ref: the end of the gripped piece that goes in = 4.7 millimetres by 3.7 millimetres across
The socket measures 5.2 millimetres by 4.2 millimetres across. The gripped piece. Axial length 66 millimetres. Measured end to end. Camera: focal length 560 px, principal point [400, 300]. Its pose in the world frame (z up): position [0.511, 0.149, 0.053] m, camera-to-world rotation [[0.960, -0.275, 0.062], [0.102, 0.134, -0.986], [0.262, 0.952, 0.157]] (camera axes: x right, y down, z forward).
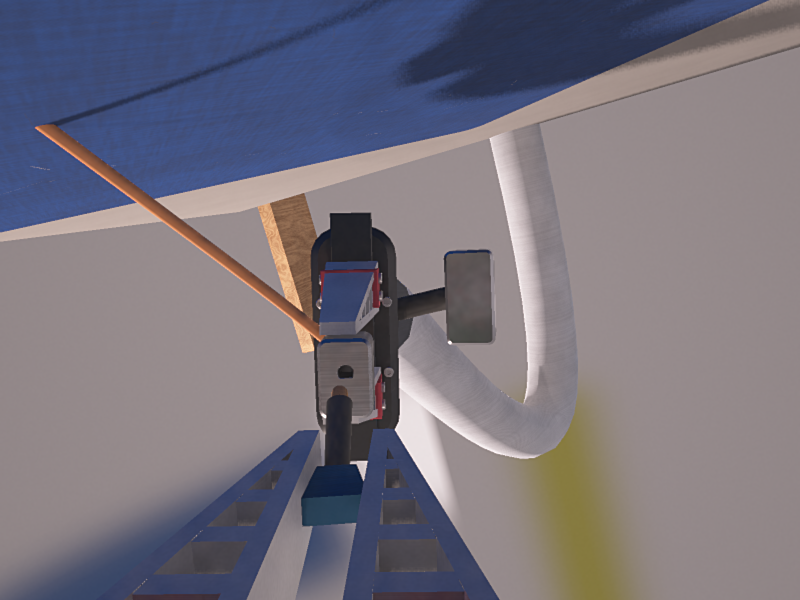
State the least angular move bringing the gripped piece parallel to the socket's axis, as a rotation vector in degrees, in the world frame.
[-4, 0, 4]
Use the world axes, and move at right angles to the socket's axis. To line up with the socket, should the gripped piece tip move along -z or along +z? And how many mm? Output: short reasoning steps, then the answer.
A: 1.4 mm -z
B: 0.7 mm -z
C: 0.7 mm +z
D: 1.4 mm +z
Move right ≈ 0.0 mm, along [0.96, 0.09, 0.26]
Move down in the image ≈ -1.5 mm, along [-0.27, 0.05, 0.96]
z: 0.0 × 0.26 + -1.5 × 0.96 = -1.4 mm
Answer: A
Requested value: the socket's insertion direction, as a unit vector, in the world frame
[0.08, -0.99, 0.07]
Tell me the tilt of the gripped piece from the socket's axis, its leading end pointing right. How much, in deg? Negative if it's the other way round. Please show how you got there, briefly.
Leading end at [339, 392]
50 mm back along its center line: [337, 468]
If it were straight, that would be at [315, 455]
The difference has a component of 21.4 px right
At about 4.95 px/mm, that's 21.4 / 4.95 = 4.3 mm
Its back end leans asin(4.3 / 50) = 5° that way, so its leading end points left
Answer: -5
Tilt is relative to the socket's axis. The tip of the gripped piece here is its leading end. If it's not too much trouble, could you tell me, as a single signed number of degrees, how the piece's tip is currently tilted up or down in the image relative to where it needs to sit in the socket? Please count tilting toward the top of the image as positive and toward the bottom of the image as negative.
+3°
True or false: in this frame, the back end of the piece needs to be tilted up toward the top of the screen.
True
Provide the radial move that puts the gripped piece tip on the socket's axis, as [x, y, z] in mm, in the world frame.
[0.4, -0.1, -1.4]
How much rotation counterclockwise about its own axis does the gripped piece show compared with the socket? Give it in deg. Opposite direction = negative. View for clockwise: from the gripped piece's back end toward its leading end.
0
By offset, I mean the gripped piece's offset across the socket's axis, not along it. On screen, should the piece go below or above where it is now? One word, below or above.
above
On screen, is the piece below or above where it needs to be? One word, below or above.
below
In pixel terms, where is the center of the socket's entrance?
[345, 373]
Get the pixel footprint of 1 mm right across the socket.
3.1
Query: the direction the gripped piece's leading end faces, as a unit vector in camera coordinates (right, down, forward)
[-0.10, -0.15, 0.98]
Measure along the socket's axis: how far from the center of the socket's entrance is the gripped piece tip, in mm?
Can't tell exactly when looking along the axis: probably 14 to 33 mm. A side view would help.
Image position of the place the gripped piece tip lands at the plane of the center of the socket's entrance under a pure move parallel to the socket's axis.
[345, 377]
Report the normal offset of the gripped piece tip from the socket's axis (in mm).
1.5 mm
